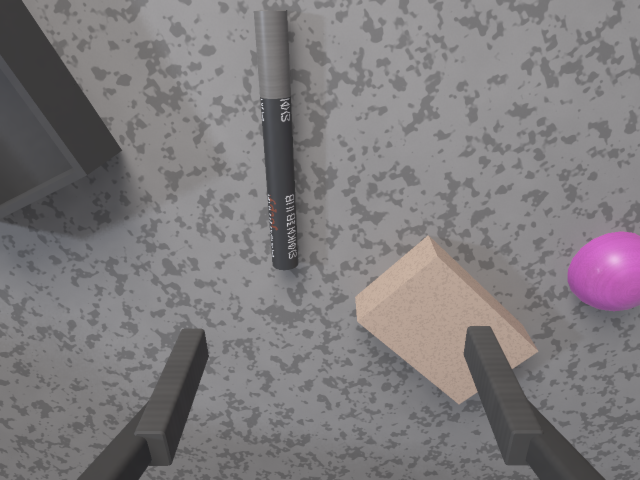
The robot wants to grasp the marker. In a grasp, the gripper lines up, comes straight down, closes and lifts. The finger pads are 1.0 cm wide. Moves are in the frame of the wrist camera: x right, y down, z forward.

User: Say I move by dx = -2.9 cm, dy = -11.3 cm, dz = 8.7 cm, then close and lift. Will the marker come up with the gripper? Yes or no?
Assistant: Yes

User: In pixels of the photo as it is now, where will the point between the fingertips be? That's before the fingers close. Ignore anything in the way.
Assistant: [273, 86]

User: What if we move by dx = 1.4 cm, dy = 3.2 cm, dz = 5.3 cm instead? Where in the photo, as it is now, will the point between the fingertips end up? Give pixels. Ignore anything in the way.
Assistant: [363, 388]

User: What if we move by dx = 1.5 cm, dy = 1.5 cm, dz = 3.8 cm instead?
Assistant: [368, 357]
